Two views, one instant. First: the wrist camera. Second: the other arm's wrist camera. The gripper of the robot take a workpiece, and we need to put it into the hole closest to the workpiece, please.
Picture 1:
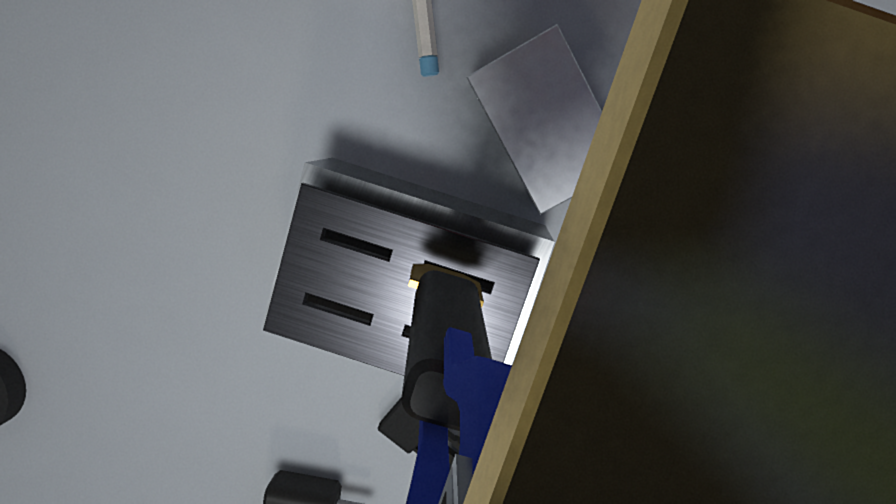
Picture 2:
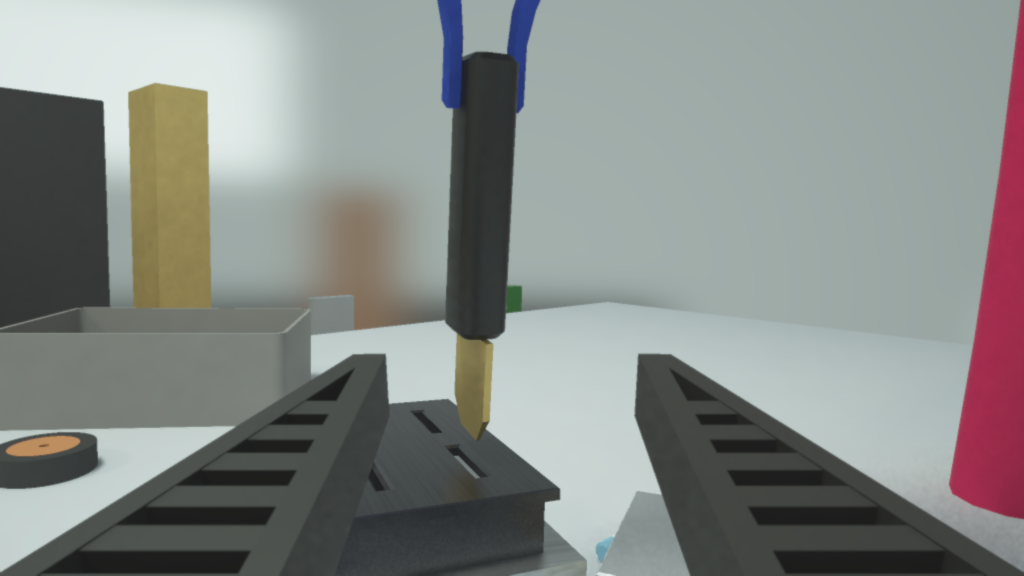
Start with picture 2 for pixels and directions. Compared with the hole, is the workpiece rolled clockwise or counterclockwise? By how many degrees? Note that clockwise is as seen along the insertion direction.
0 degrees
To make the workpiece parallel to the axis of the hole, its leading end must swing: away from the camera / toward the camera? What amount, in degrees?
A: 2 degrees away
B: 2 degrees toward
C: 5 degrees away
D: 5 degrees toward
D
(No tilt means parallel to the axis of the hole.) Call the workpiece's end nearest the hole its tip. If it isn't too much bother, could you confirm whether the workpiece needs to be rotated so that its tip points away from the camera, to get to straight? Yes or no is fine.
No
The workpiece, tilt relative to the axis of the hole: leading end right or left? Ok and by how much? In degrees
1 degree left
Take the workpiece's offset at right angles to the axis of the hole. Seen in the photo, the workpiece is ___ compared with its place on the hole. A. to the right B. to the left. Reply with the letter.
A
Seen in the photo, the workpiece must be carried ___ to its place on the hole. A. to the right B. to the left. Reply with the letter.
B
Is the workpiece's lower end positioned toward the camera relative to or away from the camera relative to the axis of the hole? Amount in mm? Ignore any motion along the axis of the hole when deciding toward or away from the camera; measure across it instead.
5.9 mm away
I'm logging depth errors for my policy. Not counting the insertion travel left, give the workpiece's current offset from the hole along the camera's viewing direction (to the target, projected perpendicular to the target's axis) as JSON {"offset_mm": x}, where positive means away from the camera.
{"offset_mm": 5.9}
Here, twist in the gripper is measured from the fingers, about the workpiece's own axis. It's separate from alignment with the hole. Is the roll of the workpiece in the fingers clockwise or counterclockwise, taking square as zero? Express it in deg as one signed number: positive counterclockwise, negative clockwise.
0
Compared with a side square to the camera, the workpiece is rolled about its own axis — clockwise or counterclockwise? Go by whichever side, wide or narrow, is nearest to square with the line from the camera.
counterclockwise
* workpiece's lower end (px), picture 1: (445, 270)
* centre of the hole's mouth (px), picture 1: (457, 277)
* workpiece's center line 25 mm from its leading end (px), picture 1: (446, 289)
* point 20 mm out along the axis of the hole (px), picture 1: (454, 290)
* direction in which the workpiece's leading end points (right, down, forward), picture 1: [-0.01, -0.22, 0.97]
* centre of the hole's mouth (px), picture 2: (467, 460)
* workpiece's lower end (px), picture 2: (469, 431)
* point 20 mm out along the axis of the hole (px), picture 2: (468, 392)
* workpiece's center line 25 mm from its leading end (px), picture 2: (473, 351)
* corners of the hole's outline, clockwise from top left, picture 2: (446, 446), (458, 445), (489, 475), (477, 477)
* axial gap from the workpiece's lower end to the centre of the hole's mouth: 6.6 mm
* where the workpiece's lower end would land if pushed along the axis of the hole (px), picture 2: (469, 453)
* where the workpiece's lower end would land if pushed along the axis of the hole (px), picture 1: (446, 266)
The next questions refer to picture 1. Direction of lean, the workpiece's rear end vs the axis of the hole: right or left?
right
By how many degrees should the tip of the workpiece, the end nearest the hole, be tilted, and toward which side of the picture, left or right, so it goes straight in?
5° to the right
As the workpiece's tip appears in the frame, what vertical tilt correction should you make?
Tip tilted down
